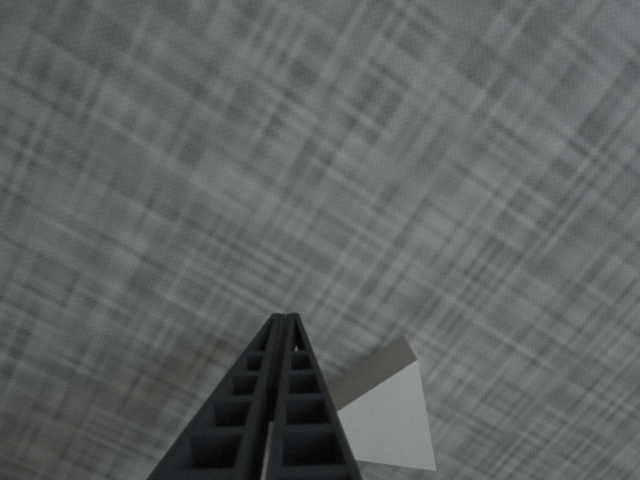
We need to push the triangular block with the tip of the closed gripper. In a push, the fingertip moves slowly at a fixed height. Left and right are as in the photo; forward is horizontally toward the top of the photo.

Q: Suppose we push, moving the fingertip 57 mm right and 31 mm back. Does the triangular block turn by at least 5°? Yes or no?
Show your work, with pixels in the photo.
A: The push goes from (286, 326) to (432, 396).
In the photo, it goes mostly right.
The center of mass is at (373, 411). Projected to the push's height, it's at (374, 416).
The push's line passes above the center of mass.
Pushing right, above the center of mass, turns it clockwise.
Answer: Yes

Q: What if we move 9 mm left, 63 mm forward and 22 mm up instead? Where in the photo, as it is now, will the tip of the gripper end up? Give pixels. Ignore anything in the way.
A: (235, 140)

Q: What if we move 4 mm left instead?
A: (275, 326)

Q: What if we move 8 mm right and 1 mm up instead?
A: (307, 327)
